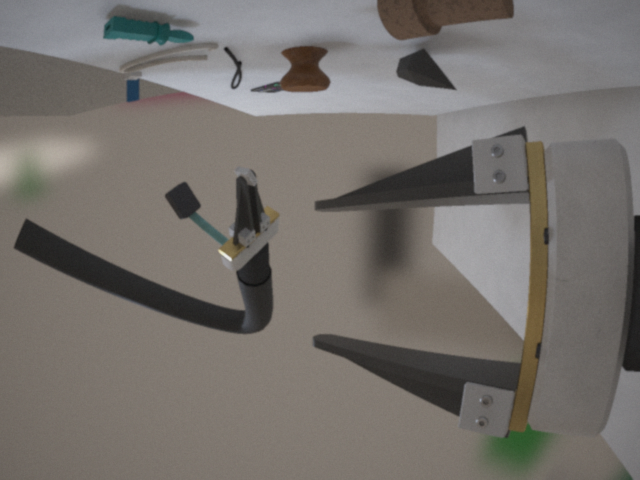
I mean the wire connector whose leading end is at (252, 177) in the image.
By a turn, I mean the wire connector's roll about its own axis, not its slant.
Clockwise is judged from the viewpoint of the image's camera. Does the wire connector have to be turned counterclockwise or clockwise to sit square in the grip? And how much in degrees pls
Clockwise, 15.1°
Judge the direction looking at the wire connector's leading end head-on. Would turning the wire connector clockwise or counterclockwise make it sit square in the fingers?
Clockwise
